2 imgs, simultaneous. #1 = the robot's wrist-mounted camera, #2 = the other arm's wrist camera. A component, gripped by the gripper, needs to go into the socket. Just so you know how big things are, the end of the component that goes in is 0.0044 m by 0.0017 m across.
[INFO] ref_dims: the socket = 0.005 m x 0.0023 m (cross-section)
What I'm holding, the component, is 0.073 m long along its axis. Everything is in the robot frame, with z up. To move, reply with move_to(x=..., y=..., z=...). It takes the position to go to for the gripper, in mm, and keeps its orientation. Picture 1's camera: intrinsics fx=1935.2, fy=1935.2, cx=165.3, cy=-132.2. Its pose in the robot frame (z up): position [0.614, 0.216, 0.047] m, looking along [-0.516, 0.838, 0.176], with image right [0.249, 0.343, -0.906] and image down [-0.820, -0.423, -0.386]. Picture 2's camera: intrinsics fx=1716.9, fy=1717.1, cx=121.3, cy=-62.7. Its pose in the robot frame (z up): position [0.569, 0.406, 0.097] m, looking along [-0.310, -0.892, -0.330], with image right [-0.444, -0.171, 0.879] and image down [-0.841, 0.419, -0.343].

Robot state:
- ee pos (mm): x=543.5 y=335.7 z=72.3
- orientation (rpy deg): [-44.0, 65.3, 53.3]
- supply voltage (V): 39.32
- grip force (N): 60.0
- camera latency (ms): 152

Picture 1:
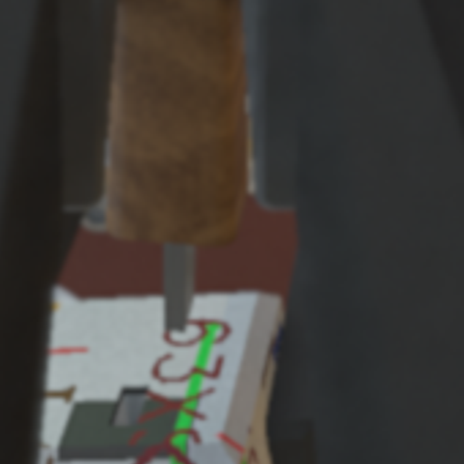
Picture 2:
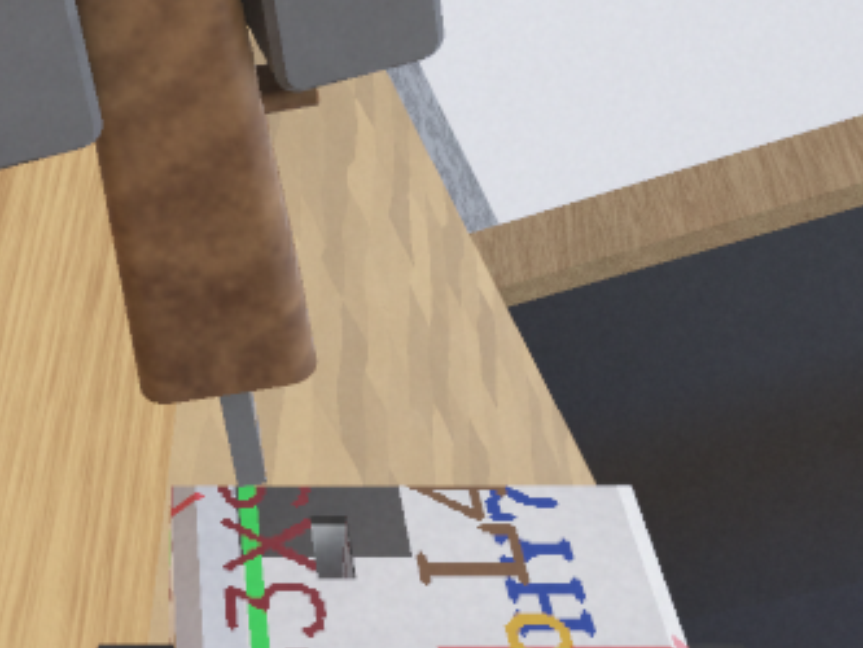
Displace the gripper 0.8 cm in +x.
move_to(x=551.5, y=335.7, z=72.3)
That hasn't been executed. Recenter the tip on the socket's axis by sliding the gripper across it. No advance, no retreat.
move_to(x=541.2, y=334.2, z=77.0)
